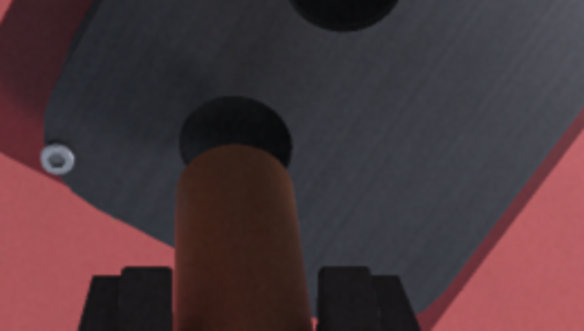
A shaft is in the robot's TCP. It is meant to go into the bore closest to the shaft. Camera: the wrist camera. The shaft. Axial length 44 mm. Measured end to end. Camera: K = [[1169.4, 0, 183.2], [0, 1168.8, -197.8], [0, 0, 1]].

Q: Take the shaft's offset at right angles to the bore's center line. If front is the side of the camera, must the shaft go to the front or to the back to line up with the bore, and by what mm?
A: To the back, 1.7 mm.
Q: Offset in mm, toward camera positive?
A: 1.7 mm
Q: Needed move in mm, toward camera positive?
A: -1.7 mm
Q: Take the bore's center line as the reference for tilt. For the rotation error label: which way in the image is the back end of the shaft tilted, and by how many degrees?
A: Right, 5°
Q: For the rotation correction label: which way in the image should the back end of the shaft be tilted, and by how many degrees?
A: Left, 5°
